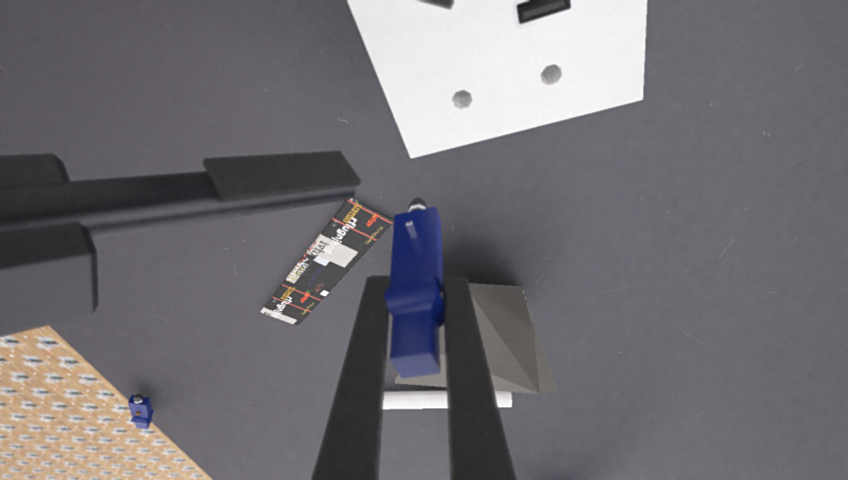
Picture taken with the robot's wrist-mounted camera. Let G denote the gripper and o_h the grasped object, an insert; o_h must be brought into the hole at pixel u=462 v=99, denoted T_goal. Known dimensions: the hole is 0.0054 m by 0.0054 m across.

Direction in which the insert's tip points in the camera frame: [0.00, -0.71, 0.71]

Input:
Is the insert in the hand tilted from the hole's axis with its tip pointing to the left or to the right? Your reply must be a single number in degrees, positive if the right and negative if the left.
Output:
-1

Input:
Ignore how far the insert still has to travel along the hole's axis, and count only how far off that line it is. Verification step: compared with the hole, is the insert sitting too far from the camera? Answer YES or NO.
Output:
YES

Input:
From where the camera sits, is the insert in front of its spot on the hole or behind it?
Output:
behind
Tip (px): (417, 201)
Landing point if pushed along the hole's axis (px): (419, 169)

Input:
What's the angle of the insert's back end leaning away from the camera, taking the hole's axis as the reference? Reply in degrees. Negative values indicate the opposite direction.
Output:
0
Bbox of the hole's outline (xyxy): [451, 90, 472, 109]
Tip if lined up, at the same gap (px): (464, 129)
